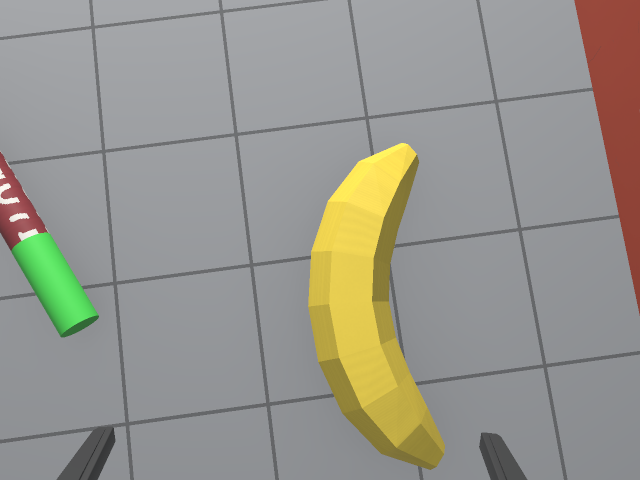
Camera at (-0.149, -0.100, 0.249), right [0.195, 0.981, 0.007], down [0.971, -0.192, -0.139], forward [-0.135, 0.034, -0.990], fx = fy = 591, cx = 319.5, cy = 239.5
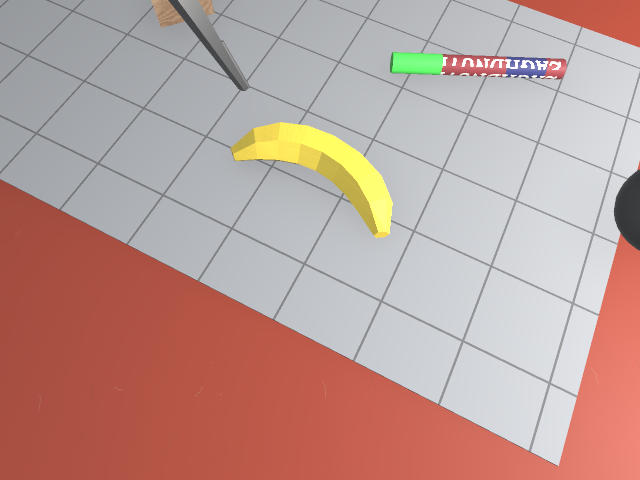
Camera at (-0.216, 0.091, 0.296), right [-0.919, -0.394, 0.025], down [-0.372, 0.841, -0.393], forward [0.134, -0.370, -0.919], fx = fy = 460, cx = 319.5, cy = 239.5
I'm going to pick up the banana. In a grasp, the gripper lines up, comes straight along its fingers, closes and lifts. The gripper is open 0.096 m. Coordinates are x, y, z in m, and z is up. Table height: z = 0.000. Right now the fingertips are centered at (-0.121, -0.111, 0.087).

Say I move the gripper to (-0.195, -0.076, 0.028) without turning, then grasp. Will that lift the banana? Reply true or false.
false
